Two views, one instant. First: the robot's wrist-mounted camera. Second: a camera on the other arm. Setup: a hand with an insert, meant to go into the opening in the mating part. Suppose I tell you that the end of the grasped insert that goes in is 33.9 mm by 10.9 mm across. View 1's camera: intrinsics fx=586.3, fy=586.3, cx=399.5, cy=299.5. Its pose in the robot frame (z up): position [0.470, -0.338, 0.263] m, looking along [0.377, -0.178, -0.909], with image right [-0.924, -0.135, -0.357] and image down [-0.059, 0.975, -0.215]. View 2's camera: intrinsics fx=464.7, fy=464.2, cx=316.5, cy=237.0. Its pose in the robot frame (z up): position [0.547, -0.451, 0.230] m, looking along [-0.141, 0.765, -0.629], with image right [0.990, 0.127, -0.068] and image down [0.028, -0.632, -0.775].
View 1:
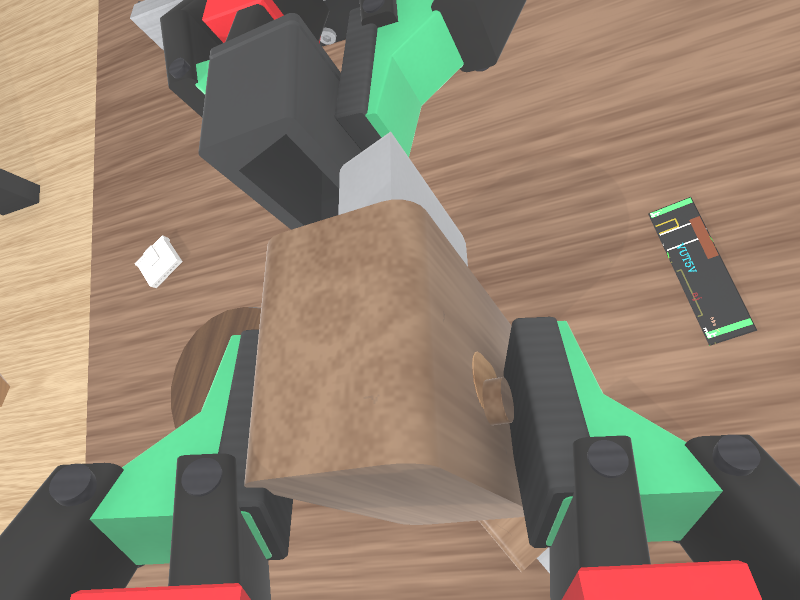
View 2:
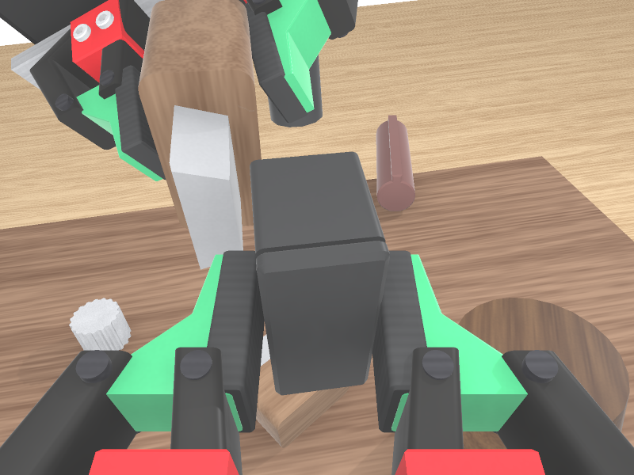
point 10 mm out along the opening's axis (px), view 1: [311, 244]
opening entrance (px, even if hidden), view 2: [306, 237]

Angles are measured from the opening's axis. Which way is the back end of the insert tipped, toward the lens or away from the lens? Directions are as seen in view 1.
Toward the lens

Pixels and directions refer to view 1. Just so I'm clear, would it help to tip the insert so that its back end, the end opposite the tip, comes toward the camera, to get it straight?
No
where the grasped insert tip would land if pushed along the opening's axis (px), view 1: [402, 169]

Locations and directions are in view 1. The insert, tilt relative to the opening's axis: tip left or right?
right
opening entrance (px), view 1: [312, 200]
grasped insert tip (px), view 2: [212, 224]

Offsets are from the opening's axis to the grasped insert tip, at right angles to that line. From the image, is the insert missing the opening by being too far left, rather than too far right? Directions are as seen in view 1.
No

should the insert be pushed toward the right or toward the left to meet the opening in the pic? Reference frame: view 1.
toward the left
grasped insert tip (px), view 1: [404, 198]

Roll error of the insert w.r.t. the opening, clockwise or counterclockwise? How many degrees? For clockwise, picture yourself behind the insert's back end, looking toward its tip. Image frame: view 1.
1° counterclockwise
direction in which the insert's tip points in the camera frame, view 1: [-0.02, -0.89, 0.46]
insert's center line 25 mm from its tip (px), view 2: [212, 148]

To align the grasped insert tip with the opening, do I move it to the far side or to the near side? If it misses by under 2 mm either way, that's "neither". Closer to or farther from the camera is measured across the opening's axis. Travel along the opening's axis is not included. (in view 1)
far side

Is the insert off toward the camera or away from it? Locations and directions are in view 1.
toward
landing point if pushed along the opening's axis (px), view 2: [211, 246]
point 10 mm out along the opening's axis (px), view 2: [301, 205]
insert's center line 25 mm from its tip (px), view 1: [408, 324]
